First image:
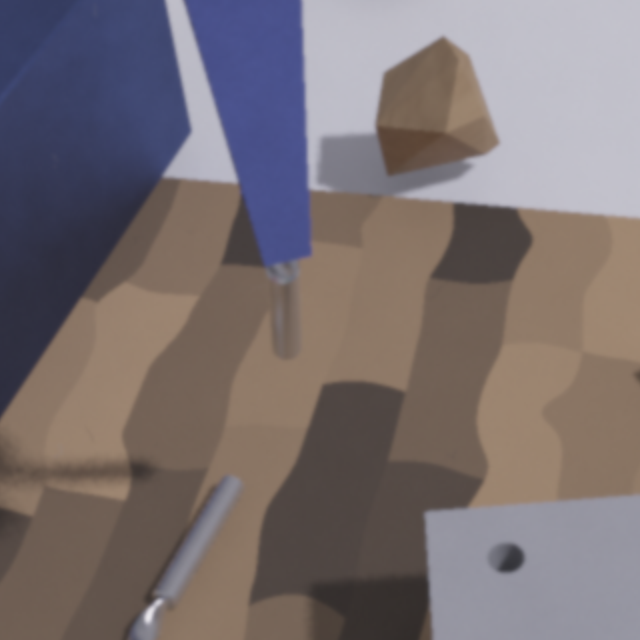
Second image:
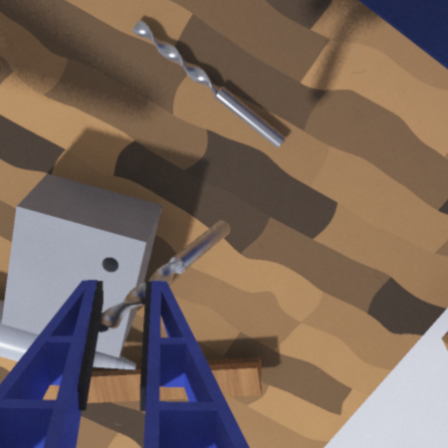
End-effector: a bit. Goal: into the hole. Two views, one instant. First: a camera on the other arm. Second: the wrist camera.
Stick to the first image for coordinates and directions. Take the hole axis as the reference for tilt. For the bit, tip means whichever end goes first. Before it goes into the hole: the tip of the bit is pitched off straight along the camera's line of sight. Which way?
Away from the lens
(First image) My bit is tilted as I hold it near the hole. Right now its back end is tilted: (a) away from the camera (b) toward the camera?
b
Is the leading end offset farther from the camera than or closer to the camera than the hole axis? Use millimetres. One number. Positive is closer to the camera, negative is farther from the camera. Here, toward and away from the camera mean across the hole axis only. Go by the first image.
-30.8
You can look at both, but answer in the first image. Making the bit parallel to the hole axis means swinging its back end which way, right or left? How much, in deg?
4° left
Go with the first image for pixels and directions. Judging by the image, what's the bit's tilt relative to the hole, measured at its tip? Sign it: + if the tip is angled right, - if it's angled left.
-4°
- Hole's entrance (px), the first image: [506, 557]
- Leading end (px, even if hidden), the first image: [286, 347]
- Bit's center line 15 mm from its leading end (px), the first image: [284, 302]
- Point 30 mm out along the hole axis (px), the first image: [500, 411]
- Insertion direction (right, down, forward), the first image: [0.04, 0.70, 0.71]
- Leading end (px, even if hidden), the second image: [223, 227]
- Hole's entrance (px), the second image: [110, 264]
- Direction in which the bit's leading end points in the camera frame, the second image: [0.52, -0.41, 0.75]
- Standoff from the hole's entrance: 14.5 mm
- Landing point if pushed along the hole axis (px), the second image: [228, 206]
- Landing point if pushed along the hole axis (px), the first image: [298, 414]
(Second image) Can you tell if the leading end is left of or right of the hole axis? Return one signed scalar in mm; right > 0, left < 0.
26.3
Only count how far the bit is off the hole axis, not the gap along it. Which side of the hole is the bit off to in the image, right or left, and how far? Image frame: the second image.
Right, 26.3 mm
